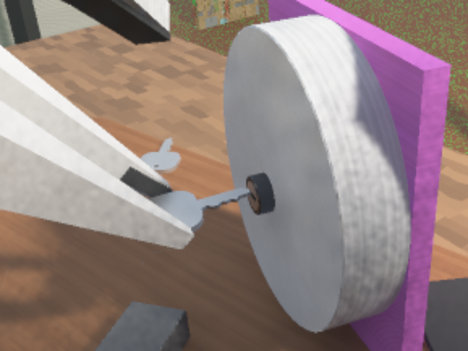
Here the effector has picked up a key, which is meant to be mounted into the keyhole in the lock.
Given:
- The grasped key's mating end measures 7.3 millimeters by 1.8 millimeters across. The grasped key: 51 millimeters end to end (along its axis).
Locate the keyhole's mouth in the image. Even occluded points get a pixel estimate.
[252, 195]
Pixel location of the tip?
[249, 192]
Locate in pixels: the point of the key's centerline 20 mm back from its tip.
[206, 204]
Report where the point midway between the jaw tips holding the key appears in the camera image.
[177, 215]
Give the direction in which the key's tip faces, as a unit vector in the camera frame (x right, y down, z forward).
[0.94, -0.29, 0.18]
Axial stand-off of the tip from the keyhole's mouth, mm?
1.3 mm
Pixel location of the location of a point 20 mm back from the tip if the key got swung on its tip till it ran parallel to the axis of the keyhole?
[206, 202]
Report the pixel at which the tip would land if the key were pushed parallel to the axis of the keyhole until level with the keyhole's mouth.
[252, 191]
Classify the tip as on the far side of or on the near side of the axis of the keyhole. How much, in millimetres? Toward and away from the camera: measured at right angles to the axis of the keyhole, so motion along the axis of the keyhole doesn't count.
Hard to tell from this view: probably between 5.0 mm to the near side and 6.0 mm to the far side. I'd look again from closer, or from another side.
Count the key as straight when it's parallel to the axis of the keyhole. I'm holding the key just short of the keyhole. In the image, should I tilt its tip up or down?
Down
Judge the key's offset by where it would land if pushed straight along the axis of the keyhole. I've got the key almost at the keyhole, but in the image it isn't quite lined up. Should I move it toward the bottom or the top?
bottom
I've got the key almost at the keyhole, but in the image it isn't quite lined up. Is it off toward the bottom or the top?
top
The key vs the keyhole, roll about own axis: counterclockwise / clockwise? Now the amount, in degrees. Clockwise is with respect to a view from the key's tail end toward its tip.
Can't tell exactly from this view: somewhere between 32 degrees clockwise and 14 degrees counterclockwise. A closer look or another angle would help.
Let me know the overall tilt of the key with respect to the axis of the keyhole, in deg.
5 degrees
